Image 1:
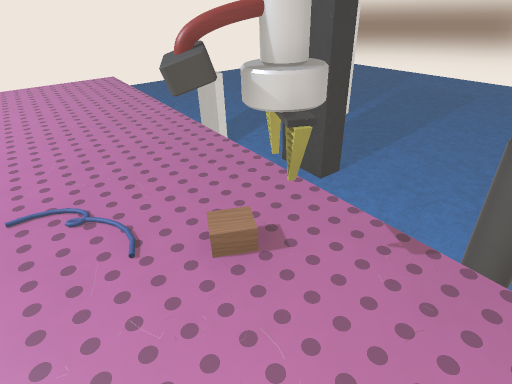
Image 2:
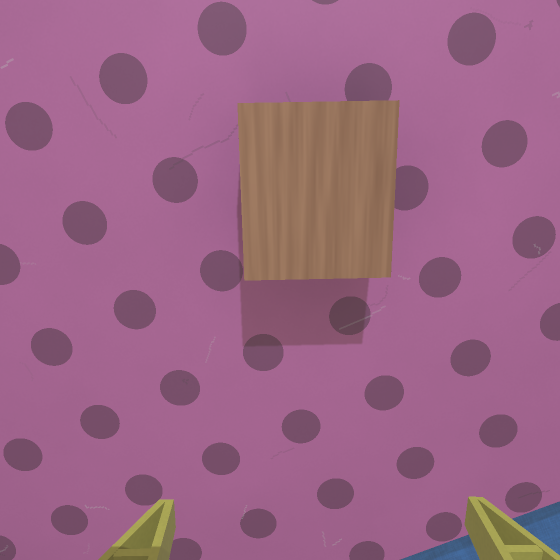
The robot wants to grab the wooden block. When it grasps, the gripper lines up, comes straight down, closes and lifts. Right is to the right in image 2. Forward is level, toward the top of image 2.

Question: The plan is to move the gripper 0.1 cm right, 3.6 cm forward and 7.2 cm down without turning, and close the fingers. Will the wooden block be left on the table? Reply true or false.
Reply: false

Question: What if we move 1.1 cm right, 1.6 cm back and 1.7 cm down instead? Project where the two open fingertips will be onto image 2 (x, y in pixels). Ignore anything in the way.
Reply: (236, 518) and (479, 516)

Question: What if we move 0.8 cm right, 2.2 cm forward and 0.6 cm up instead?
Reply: (204, 439) and (533, 437)

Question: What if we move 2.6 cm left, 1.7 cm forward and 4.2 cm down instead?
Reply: (102, 349) and (322, 349)
